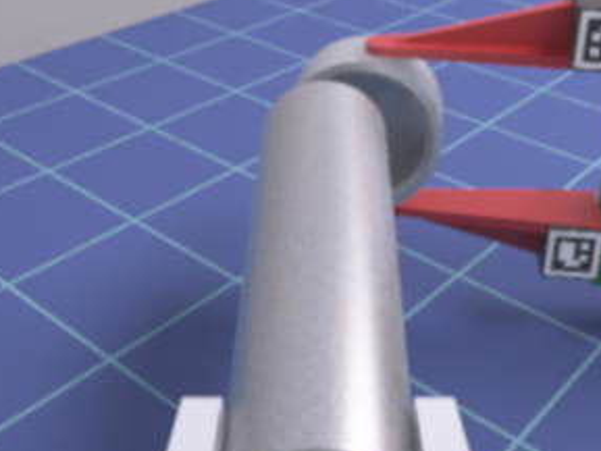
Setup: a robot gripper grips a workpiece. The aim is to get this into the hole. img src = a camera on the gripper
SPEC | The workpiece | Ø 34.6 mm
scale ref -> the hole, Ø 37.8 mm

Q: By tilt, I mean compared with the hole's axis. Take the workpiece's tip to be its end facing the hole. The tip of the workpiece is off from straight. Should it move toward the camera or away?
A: away

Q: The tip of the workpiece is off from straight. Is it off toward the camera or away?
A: toward

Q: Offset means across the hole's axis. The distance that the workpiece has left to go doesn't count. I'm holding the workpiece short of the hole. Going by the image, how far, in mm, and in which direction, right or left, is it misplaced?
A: 10.4 mm, left

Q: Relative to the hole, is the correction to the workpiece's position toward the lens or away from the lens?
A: Away from the lens

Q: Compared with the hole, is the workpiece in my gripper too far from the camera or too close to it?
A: It's too close to the camera.

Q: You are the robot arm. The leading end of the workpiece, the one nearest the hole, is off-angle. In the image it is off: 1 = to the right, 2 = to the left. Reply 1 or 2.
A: 2

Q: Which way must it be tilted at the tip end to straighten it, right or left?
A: right
